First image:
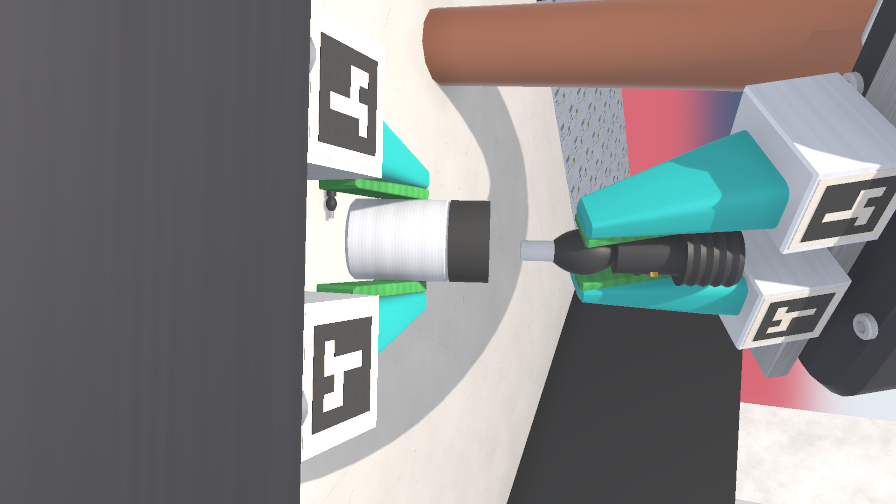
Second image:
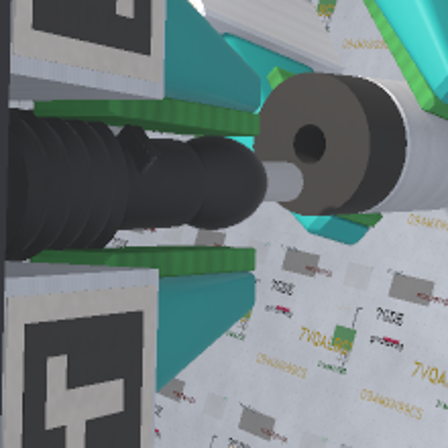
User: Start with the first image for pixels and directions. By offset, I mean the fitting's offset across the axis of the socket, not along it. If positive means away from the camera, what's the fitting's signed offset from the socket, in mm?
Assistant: +3.7 mm
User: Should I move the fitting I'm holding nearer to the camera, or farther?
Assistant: I should move it nearer.
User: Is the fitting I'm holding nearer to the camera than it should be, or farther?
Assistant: It's farther than it should be.
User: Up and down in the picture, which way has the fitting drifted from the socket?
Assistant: Down
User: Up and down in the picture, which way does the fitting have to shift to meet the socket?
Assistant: Up
